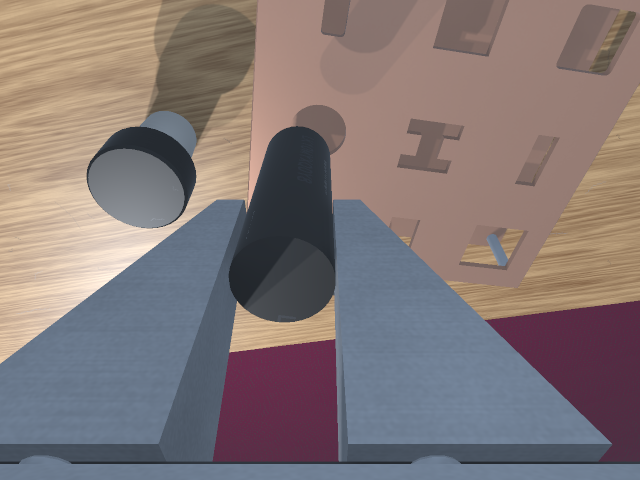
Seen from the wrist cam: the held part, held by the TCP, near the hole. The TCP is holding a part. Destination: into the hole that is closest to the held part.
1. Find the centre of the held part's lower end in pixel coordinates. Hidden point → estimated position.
(298, 157)
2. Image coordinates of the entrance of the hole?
(317, 132)
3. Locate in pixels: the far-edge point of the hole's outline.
(316, 157)
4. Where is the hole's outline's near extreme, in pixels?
(319, 104)
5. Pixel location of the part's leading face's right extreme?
(330, 159)
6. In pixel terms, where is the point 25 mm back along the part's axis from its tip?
(293, 192)
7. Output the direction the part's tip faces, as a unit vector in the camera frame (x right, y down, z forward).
[0.00, -0.52, 0.86]
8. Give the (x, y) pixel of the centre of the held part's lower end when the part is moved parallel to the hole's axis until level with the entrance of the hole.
(300, 124)
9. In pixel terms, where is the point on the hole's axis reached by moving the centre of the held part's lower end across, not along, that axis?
(317, 166)
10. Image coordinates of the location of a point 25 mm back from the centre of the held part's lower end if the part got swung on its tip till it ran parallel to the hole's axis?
(294, 203)
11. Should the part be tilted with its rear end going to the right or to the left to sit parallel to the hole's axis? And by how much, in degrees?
Right, 1 degree
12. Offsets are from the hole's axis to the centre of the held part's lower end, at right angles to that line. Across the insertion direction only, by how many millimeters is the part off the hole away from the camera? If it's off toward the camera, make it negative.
-2.7 mm
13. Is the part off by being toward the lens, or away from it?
Toward the lens, 2.7 mm.
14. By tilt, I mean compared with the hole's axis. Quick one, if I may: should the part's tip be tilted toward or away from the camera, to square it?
Toward
